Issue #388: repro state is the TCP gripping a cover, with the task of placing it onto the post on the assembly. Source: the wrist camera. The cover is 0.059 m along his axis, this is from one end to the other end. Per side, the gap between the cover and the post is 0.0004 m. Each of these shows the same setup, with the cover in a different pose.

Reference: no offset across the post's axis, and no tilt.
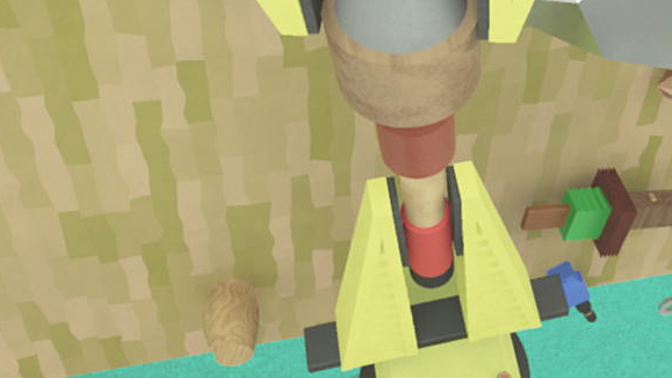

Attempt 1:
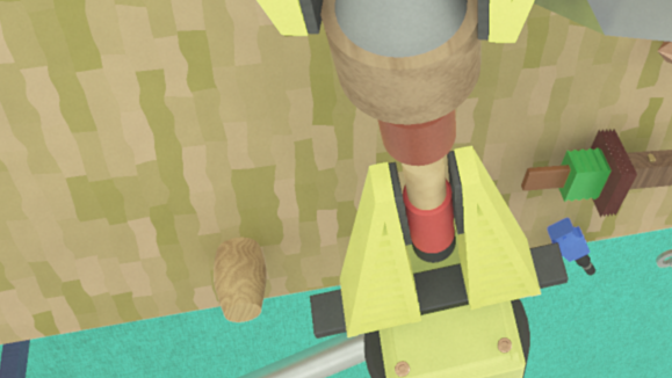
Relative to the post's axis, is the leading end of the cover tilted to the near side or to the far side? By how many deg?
0°

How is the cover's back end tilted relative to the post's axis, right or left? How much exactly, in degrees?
0°

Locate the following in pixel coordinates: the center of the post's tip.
[422, 155]

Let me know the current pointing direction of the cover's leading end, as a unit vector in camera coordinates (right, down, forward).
[-0.04, 0.51, 0.86]

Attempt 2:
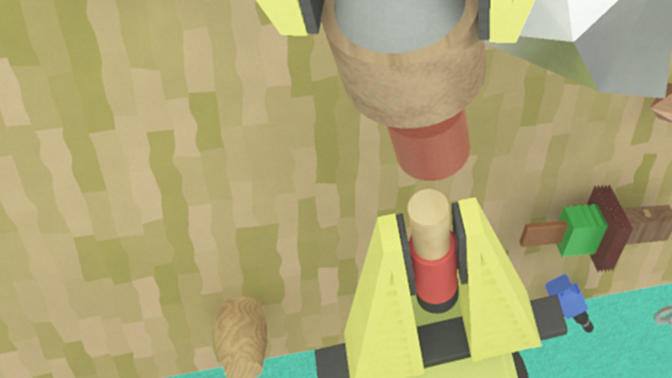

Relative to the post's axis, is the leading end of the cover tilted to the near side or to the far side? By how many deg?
1° to the near side

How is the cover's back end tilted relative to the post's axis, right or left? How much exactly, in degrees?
4° left

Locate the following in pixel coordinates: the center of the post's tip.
[428, 206]

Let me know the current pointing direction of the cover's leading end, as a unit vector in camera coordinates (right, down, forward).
[0.04, 0.58, 0.81]

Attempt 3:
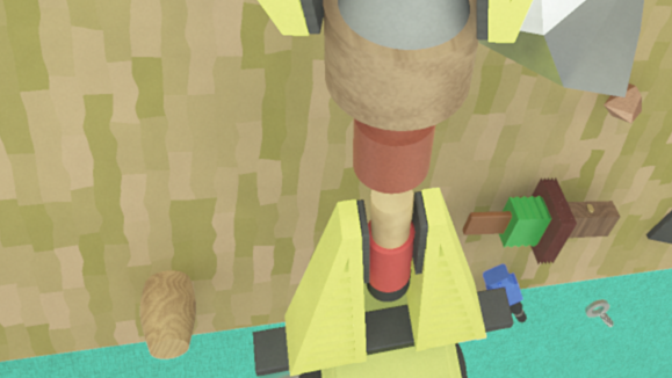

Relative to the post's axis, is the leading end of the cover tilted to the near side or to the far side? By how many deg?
7° to the near side

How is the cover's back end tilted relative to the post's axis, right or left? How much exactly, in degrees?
1° right

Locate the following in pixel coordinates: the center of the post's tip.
[392, 194]

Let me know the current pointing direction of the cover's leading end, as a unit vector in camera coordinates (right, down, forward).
[-0.16, 0.64, 0.75]

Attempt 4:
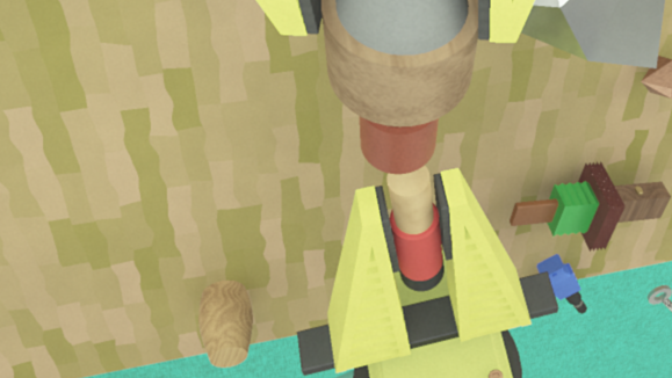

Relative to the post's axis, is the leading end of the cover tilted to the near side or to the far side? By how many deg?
2° to the far side

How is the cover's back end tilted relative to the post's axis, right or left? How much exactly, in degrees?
6° right

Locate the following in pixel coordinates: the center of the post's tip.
[408, 177]

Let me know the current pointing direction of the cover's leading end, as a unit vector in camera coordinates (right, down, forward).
[-0.14, 0.55, 0.83]

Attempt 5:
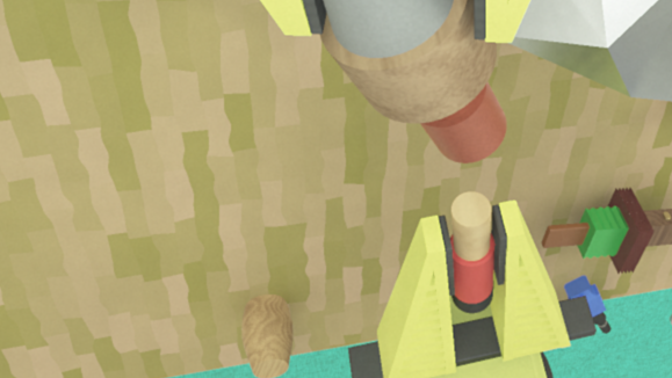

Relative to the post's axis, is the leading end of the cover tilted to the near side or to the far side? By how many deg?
4° to the far side

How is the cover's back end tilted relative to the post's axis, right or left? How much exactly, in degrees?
17° left

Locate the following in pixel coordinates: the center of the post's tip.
[471, 209]

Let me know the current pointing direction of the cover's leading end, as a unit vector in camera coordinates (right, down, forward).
[0.24, 0.49, 0.84]

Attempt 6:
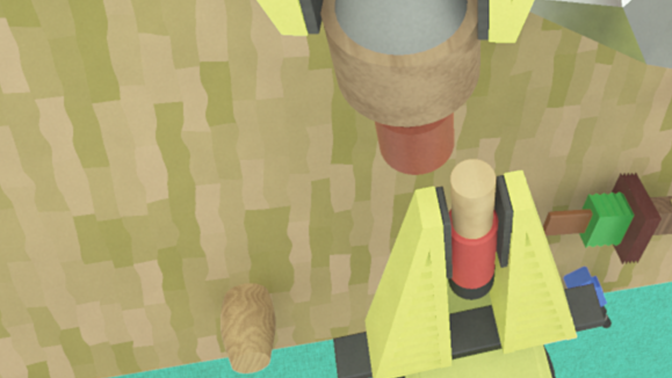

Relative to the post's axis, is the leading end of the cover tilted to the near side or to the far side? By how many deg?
1° to the far side

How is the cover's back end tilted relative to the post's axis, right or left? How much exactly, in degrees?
0°

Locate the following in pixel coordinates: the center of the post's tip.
[473, 178]

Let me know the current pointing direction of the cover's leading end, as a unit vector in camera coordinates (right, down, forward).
[-0.05, 0.55, 0.83]

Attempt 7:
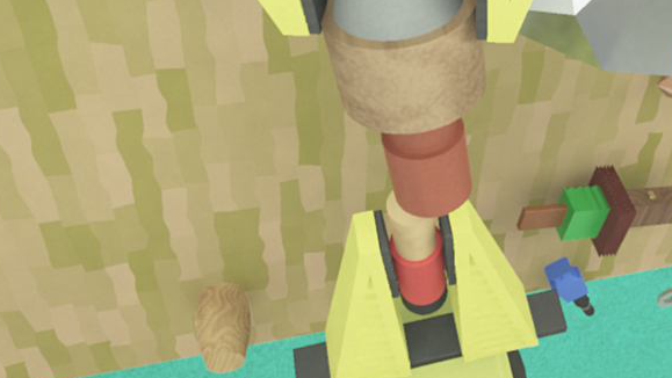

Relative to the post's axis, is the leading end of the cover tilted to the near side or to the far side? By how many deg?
17° to the near side

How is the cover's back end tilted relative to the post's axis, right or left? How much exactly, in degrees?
3° left

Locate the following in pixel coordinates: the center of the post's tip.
[409, 203]

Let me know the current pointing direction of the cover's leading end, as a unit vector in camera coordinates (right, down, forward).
[0.06, 0.76, 0.65]
